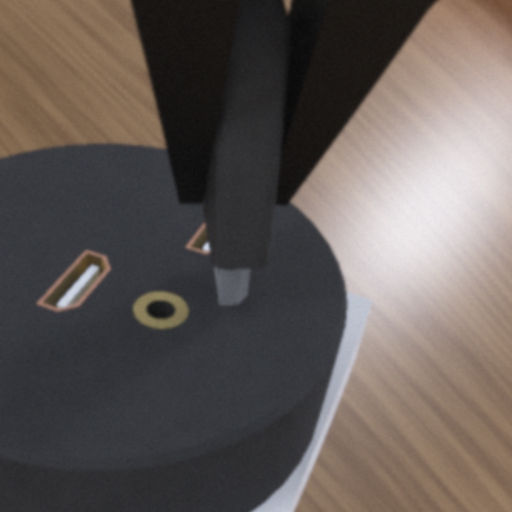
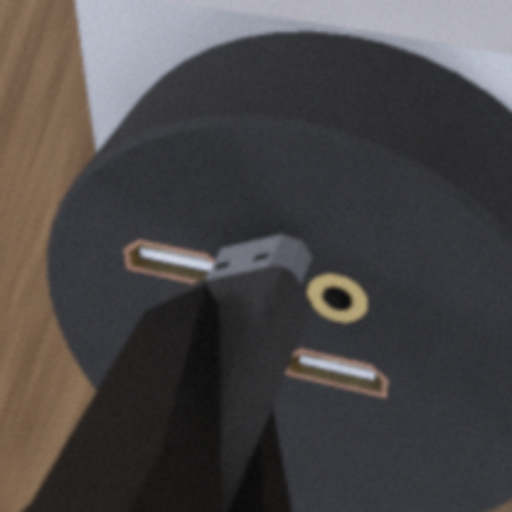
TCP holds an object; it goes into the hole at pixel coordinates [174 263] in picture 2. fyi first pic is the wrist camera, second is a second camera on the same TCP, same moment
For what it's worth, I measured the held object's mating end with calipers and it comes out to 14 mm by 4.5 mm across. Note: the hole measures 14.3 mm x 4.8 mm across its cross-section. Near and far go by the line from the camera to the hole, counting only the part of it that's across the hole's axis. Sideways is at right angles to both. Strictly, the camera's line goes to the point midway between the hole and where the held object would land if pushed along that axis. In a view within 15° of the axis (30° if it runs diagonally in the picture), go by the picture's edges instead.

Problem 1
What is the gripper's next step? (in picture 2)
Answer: Twist the object 28° clockwise, as seen from its back end. Move the object 9 mm to the left and 12 mm away from the viewer. Then slide it straight in.
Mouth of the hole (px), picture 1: [218, 229]
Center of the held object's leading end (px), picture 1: [229, 276]
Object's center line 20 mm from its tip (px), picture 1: [237, 167]
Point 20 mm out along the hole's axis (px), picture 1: [228, 128]
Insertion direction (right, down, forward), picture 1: [0.01, 0.77, 0.64]
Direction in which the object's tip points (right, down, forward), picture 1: [0.04, 0.76, 0.65]
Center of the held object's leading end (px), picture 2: [260, 252]
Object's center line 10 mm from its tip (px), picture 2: [235, 303]
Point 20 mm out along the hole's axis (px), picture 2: [115, 359]
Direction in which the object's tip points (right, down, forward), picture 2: [0.30, -0.69, 0.66]
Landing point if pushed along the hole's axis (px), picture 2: [265, 243]
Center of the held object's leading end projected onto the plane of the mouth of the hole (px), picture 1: [227, 286]
